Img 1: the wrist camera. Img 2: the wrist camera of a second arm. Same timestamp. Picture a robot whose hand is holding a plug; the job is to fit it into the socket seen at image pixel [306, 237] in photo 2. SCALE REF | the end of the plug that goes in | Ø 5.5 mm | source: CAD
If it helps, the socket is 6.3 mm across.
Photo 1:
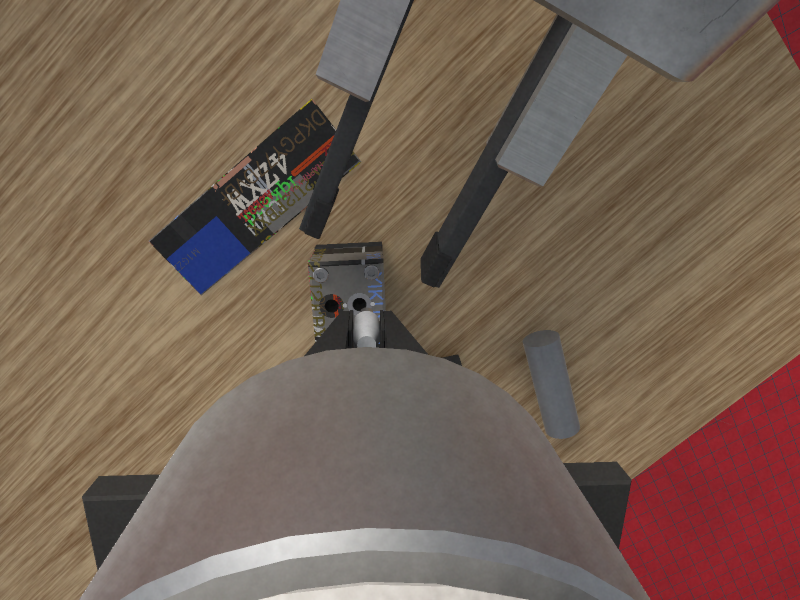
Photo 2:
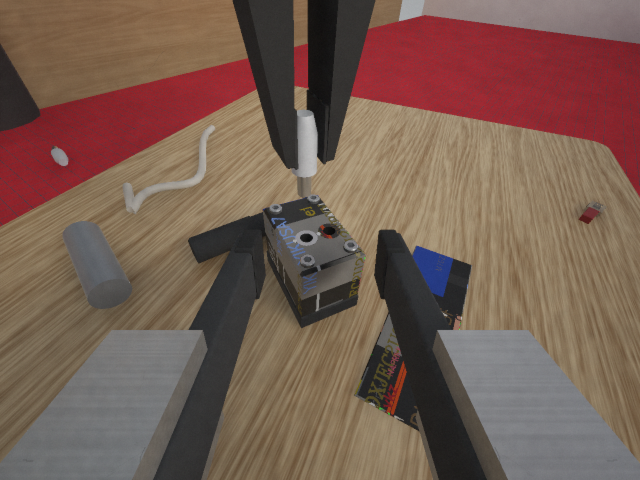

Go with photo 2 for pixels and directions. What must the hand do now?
Move the plug 1.1 mm right and 6.2 mm away from the camera. Then slide it straight in.

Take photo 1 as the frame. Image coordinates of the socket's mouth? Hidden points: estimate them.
(359, 304)

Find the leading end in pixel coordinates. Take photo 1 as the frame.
(366, 313)

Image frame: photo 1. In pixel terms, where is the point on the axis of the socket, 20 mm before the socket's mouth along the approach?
(358, 318)

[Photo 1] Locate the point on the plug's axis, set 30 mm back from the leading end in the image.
(366, 342)

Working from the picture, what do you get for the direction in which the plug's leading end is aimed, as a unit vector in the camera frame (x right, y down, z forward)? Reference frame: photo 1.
[-0.07, -0.29, 0.95]

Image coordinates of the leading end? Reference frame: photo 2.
(304, 194)

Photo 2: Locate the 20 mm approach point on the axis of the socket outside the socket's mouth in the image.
(306, 204)

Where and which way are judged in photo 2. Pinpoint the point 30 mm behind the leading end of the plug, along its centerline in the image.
(303, 119)

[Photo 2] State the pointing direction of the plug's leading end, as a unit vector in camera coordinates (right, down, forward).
[-0.03, 0.72, 0.69]

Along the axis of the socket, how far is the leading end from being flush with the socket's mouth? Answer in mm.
29.5 mm

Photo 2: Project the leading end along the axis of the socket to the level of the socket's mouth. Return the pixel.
(304, 247)

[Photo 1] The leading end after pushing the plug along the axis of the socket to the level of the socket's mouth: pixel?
(366, 292)
